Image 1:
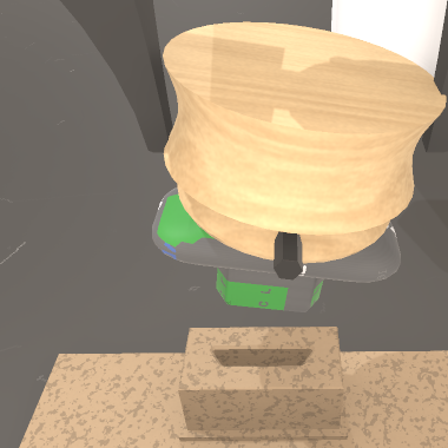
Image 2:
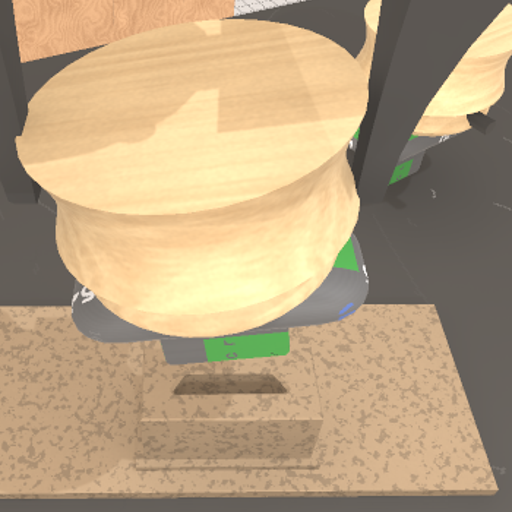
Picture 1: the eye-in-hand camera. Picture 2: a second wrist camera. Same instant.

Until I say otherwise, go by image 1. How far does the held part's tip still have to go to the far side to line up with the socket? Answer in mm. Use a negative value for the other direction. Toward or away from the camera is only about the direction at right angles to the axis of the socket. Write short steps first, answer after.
Image 1: bottom at (267, 301), socket at (262, 355)
Image 2: bottom at (227, 351), socket at (229, 381)
Let g be the gap along the axis, d the offset away from image 1's camera, and s the offset to the right in image 1
s ≈ 1.8 mm
In image 1 it looks 12.6 mm out along the axis: 0.62 g + 0.79 d - 0.01 s = 12.6
In image 2 it looks 6.2 mm out along the axis: 0.56 g - 0.81 d - 0.17 s = 6.2
Solving: g = 16.3 mm, d = 3.2 mm
=> -3.2
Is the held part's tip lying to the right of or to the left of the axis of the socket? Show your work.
Bottom at (267, 301), socket at (262, 355)
Gap along the axis ≈ 16.3 mm
Pushed straight in, it lands at (268, 345)
Its miss has a component of 7.0 px right
Scale that way ≈ 3.85 px/mm
Offset = 7.0 / 3.85 = 1.8 mm
=> Right
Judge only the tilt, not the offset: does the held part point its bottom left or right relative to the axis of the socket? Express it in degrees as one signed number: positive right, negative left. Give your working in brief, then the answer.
Bottom at (267, 301)
50 mm back along its center line: (300, 111)
If it were straight, that would be at (258, 108)
The difference has a component of 41.1 px right
At about 5.52 px/mm, that's 41.1 / 5.52 = 7.4 mm
Its upper end leans asin(7.4 / 50) = 9° that way, so its bottom points left
=> -9
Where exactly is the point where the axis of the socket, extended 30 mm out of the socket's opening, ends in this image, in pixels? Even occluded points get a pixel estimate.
(257, 269)
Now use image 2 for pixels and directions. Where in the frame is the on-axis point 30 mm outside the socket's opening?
(238, 295)
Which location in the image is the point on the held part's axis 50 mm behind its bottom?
(194, 150)
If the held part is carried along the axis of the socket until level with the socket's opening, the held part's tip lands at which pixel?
(223, 394)
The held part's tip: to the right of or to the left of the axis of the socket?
Left
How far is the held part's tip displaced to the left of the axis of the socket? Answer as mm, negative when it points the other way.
+1.2
